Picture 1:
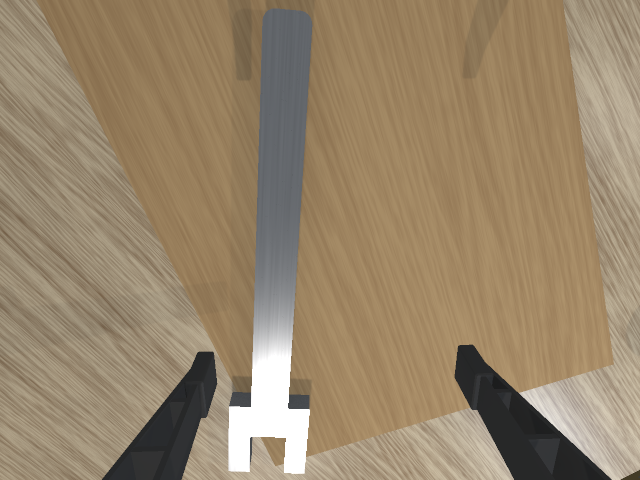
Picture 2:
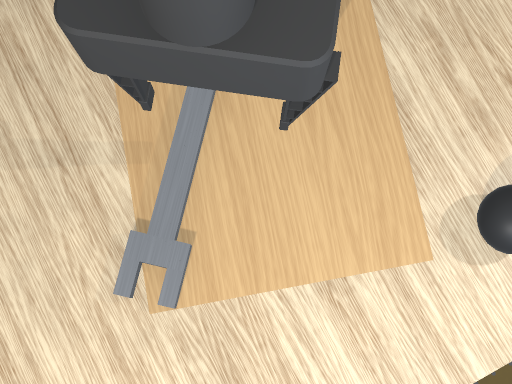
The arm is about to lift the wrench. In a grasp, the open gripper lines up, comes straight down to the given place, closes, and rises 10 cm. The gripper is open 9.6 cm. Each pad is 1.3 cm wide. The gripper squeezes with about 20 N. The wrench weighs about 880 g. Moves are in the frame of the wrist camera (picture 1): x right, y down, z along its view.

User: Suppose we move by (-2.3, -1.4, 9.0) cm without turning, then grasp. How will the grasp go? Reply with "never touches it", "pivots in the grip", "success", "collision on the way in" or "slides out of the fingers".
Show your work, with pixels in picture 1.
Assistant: Open fingertips: (214, 300) and (370, 297)
Their height above the table: 0.7 cm
Way in: clear.
The fingers overlap it by 0.7 cm from their tips.
Width at the pads: 2.4 cm
Once gripped, the pads press on it head-on.
Weight: about 880 g
Center of mass: (275, 299), 0.0 cm horizontally from the middle of where it's gripped
The pads can hold that.
Answer: success

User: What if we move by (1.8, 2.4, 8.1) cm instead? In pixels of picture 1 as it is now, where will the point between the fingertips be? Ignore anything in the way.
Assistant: (361, 364)

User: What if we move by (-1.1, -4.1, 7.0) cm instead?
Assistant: (311, 255)

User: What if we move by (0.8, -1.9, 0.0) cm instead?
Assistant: (356, 316)
